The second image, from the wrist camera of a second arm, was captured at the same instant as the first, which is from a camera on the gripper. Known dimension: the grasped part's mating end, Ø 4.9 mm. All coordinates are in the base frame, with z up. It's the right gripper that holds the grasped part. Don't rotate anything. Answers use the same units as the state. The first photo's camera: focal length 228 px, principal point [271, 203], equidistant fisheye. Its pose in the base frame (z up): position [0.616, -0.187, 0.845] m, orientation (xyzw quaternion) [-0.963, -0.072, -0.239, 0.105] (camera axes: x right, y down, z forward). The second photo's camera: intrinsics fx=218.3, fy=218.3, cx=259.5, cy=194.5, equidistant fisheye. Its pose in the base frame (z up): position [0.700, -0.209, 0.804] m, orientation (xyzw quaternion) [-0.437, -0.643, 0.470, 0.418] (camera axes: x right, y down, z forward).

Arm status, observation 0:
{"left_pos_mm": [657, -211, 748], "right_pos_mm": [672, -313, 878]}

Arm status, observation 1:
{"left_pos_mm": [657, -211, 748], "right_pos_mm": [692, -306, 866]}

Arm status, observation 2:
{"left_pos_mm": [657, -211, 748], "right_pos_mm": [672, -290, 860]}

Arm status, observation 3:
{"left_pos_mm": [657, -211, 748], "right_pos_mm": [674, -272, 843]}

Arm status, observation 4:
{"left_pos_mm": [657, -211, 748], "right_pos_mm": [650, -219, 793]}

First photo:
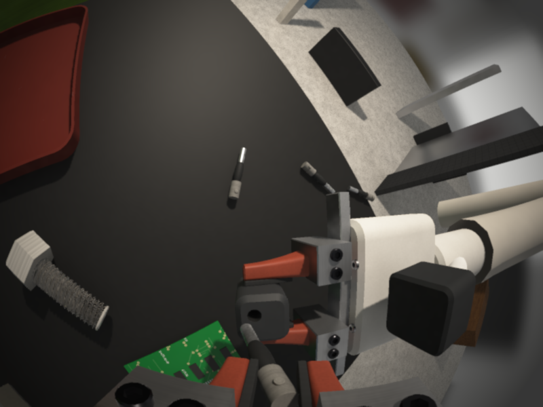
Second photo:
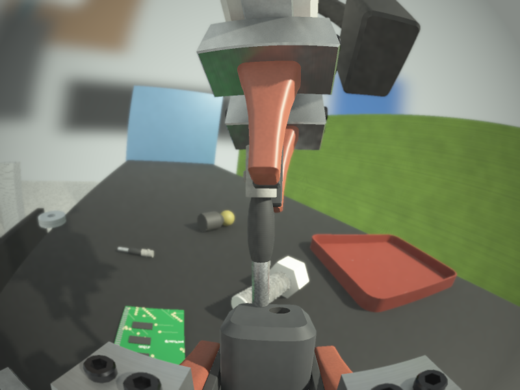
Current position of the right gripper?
[650, -219, 793]
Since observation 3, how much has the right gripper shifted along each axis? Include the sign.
[-24, 53, -50]
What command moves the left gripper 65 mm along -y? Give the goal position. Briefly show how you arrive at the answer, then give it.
Now at [657, -211, 748]
Move by [0, -65, 0]
x: 657 + 0 = 657
y: -211 - 65 = -276
z: 748 + 0 = 748
Answer: [657, -276, 748]
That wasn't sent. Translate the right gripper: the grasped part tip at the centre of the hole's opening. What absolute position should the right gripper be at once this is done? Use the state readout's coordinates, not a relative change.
[653, -213, 794]
